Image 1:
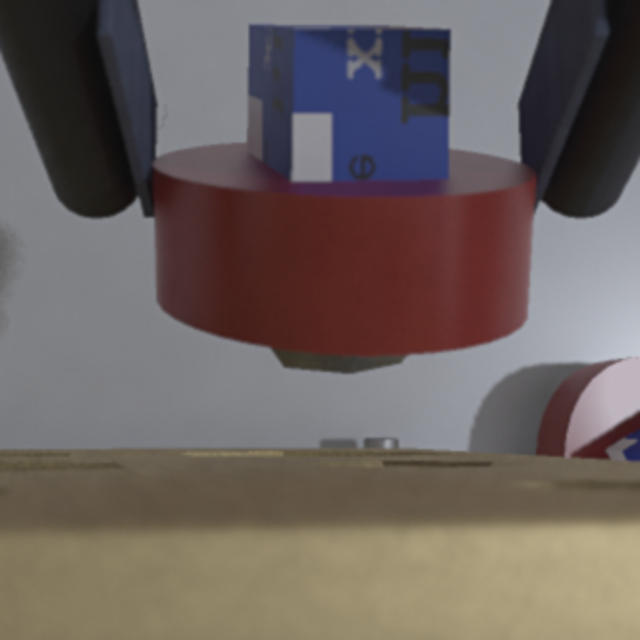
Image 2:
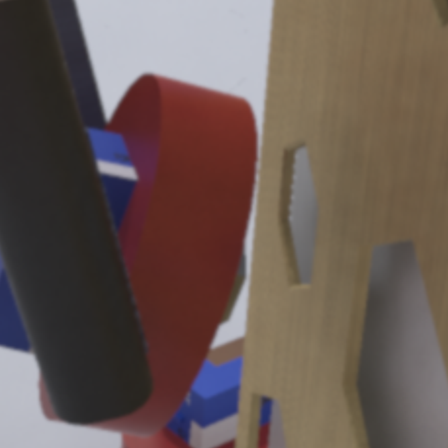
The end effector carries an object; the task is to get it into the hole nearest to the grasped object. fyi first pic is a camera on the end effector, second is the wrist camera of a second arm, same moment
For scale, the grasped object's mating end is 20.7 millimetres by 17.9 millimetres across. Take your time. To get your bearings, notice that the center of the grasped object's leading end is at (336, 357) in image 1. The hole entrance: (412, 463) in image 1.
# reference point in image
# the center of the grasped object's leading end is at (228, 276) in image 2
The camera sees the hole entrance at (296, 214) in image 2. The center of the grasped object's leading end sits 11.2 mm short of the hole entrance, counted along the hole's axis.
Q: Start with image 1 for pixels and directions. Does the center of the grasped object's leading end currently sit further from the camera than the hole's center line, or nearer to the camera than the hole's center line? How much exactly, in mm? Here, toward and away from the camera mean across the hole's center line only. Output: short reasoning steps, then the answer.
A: Image 1: tip at (336, 357), hole at (412, 463)
Image 2: tip at (228, 276), hole at (296, 214)
Let g be the gap along the axis, d the offset away from image 1's camera, and s the offset to the right in image 1
s ≈ -8.0 mm
In image 1 it looks 11.3 mm out along the axis: 1.0 g + 0.03 d = 11.3
In image 2 it looks 8.9 mm across the axis (down is positive): 0.76 d - 0.65 s = 8.9
Solving: g = 11.2 mm, d = 4.9 mm
Answer: Further, 4.9 mm
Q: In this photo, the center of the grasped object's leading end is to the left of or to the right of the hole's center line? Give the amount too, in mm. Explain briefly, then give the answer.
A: Tip at (336, 357), hole at (412, 463)
Gap along the axis ≈ 11.2 mm
Pushed straight in, it lands at (335, 462)
Its miss has a component of 76.3 px to the left
Scale that way ≈ 9.52 px/mm
Offset = 76.3 / 9.52 = 8.0 mm
Answer: Left, 8.0 mm
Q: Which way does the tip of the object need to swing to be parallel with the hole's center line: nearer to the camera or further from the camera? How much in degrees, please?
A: Nearer, 16 deg
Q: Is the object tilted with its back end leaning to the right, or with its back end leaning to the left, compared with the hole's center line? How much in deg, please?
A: Right, 1 deg
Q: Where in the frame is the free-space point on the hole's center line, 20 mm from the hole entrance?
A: (412, 269)
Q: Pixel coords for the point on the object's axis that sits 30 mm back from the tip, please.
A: (340, 66)
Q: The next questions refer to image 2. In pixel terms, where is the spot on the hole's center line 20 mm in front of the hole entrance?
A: (164, 216)
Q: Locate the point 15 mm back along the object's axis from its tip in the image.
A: (131, 255)
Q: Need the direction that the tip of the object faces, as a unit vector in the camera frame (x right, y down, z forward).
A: [0.93, 0.25, 0.28]
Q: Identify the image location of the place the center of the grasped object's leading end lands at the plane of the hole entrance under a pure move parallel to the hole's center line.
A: (302, 275)
